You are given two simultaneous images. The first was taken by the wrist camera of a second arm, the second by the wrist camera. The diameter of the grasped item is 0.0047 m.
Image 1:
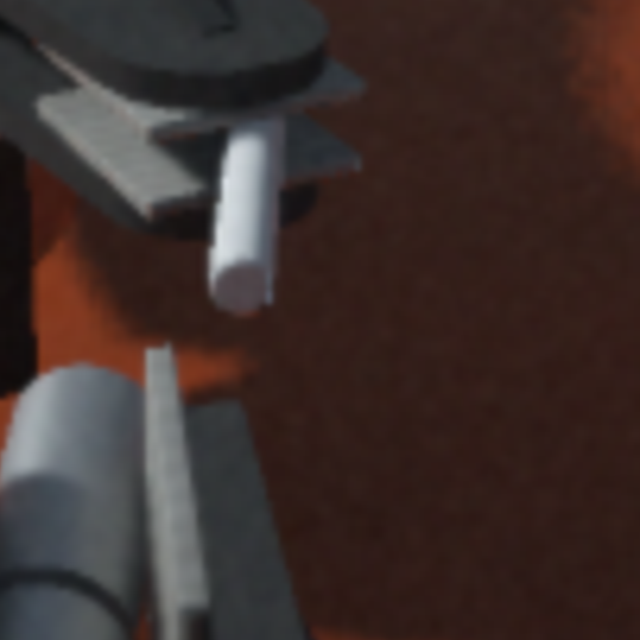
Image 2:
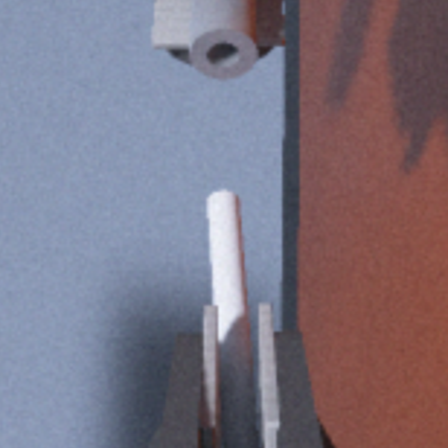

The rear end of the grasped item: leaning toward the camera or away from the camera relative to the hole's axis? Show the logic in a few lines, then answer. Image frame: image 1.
Tip at [240, 288]
30 mm back along its center line: [256, 135]
If it were straight, that would be at [255, 118]
The difference has a component of 16.4 px away from the camera
At about 10.87 px/mm, that's 16.4 / 10.87 = 1.5 mm
Its rear end leans asin(1.5 / 30) = 3° that way, so its tip points toward the camera
So: Away
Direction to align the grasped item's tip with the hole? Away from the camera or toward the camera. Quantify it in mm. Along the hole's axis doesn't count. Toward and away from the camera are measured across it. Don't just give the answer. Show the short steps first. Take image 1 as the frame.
Image 1: tip at [240, 288], hole at [87, 430]
Image 2: tip at [223, 198], hole at [223, 55]
Let g be the gap along the axis, d the offset away from image 1's camera, and s the offset to the right in image 1
s ≈ 9.0 mm
In image 1 it looks 12.3 mm out along the axis: 0.55 g - 0.83 d + 0.05 s = 12.3
In image 2 it looks -0.3 mm across the axis (right is positive): 0.99 d + 0.14 s = -0.3
Solving: g = 19.2 mm, d = -1.6 mm
So: 1.6 mm away
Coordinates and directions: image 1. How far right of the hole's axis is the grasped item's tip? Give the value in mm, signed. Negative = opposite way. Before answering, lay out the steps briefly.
Tip at [240, 288], hole at [87, 430]
Gap along the axis ≈ 19.0 mm
Pushed straight in, it lands at [228, 430]
Its miss has a component of 138.9 px right
Scale that way ≈ 15.37 px/mm
Offset = 138.9 / 15.37 = 9.0 mm
So: +9.0
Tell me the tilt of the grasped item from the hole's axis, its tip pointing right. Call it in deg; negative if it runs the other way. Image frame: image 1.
-1
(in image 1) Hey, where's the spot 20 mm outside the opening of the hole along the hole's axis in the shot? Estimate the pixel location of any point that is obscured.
[116, 283]
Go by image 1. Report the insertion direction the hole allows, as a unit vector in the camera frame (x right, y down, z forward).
[-0.13, 0.57, -0.81]
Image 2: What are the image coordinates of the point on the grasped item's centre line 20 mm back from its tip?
[232, 318]
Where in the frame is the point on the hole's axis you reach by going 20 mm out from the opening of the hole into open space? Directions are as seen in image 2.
[224, 165]
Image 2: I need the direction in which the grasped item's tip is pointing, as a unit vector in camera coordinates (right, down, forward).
[-0.07, -0.91, 0.42]
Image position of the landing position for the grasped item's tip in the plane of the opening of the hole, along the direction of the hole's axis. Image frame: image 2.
[222, 98]
